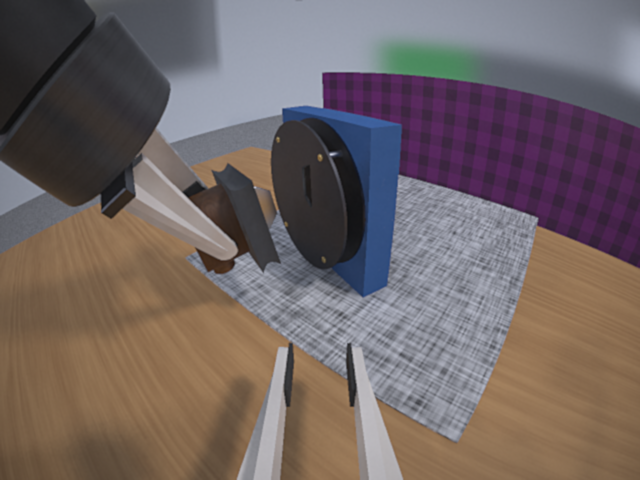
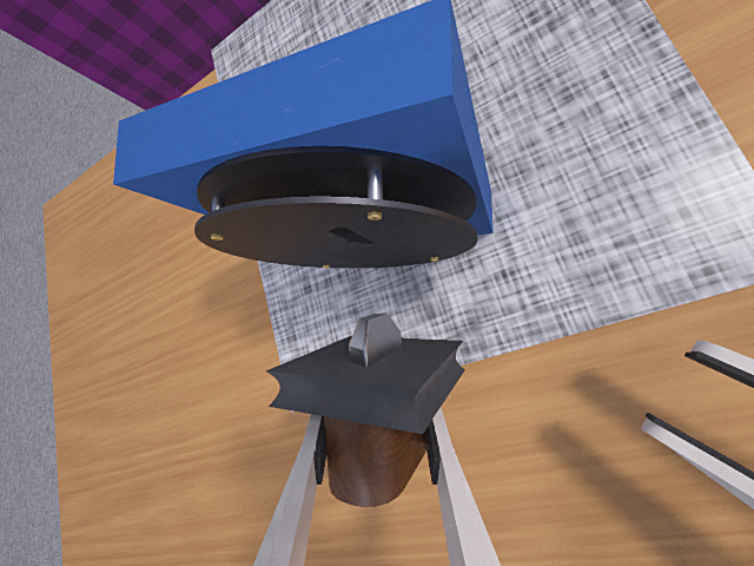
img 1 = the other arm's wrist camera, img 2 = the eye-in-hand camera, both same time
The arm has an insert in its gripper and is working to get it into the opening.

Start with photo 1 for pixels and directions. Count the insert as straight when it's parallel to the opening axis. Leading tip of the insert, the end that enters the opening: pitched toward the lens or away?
Toward the lens
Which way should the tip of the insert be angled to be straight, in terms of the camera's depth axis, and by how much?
Away from the camera, 4°
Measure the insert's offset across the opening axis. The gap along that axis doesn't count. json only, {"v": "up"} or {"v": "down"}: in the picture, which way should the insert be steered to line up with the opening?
{"v": "up"}
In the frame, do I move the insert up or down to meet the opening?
up
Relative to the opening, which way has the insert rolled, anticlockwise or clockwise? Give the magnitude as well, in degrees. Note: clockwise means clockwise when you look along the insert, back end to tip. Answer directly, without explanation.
4° anticlockwise
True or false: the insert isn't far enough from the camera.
True
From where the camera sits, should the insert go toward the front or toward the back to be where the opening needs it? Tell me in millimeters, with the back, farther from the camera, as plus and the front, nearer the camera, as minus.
+7.8 mm
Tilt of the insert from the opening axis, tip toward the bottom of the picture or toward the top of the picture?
up
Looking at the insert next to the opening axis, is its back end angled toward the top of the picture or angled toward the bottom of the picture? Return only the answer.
down
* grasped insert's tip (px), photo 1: (272, 201)
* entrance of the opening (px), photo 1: (306, 184)
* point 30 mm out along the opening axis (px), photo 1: (268, 194)
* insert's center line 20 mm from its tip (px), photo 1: (245, 213)
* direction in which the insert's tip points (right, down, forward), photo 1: [0.84, -0.43, 0.32]
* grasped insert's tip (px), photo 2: (372, 316)
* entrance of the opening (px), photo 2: (350, 239)
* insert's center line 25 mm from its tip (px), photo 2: (376, 379)
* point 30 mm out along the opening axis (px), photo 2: (349, 313)
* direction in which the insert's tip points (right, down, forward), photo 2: [-0.06, -1.00, -0.05]
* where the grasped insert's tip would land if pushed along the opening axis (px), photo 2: (372, 237)
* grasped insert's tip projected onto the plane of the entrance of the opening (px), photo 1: (313, 190)
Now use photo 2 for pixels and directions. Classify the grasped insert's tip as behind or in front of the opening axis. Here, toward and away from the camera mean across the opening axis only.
in front
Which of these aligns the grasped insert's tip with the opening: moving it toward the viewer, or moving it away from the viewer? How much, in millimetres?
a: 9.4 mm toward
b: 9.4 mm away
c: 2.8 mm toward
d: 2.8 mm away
d
